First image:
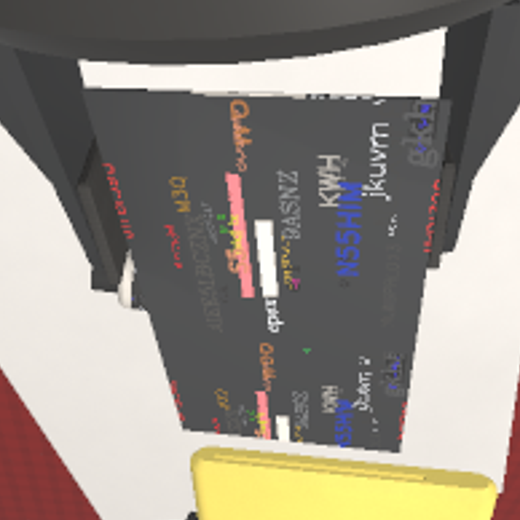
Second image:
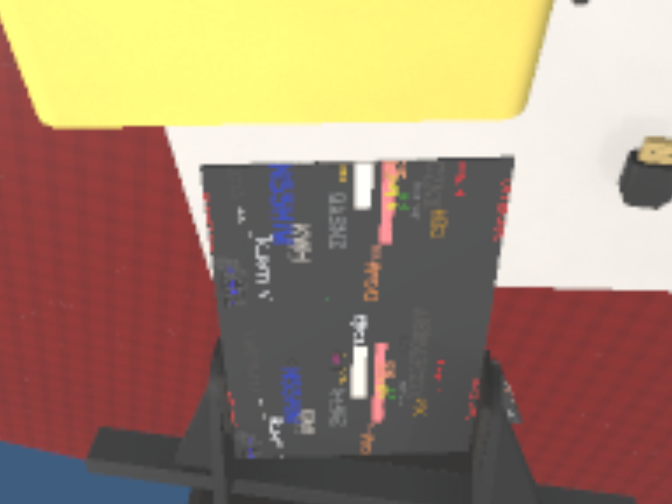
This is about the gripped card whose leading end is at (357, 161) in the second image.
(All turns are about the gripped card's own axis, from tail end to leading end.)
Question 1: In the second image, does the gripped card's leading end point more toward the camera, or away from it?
Toward
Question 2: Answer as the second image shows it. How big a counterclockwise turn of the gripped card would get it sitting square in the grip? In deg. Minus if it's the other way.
-10
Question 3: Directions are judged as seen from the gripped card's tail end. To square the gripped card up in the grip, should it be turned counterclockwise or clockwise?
Counterclockwise
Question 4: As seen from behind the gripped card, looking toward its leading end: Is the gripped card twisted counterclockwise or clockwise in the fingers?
Clockwise
